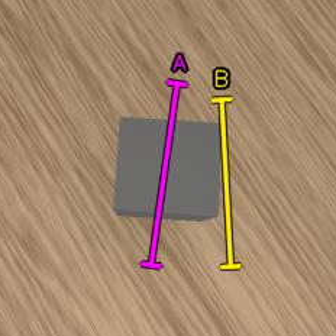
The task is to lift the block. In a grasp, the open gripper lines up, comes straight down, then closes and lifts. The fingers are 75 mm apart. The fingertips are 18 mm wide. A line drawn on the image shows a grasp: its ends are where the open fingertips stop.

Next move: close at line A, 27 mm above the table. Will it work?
Yes.
